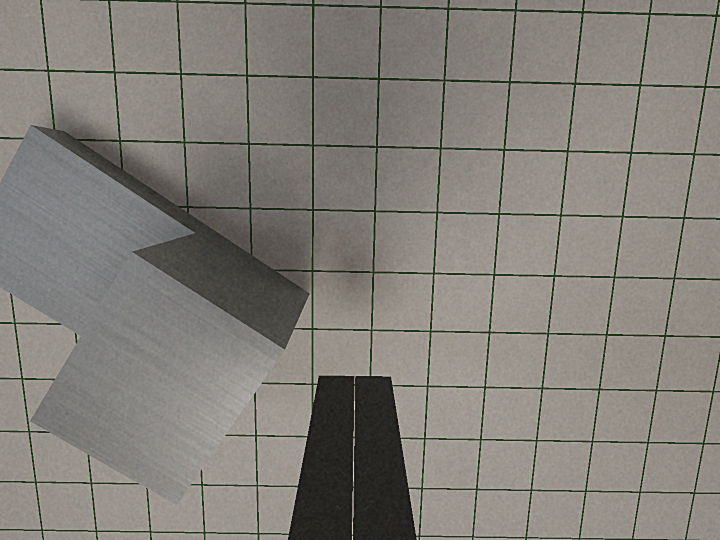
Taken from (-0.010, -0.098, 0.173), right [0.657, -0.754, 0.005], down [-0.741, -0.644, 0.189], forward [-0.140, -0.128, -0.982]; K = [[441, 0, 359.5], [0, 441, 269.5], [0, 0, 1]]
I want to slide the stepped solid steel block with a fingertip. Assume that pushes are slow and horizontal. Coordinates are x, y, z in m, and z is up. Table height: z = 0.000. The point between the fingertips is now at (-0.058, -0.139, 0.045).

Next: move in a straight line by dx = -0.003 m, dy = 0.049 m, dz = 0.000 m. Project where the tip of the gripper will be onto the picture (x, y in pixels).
(225, 297)

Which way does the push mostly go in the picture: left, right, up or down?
left

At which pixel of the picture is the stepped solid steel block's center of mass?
(164, 314)

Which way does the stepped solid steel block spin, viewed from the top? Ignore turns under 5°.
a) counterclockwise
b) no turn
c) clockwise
a

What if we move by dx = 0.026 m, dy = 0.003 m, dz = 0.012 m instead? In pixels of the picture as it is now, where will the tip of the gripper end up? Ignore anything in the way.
(406, 338)

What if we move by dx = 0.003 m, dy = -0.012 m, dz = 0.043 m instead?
(402, 504)
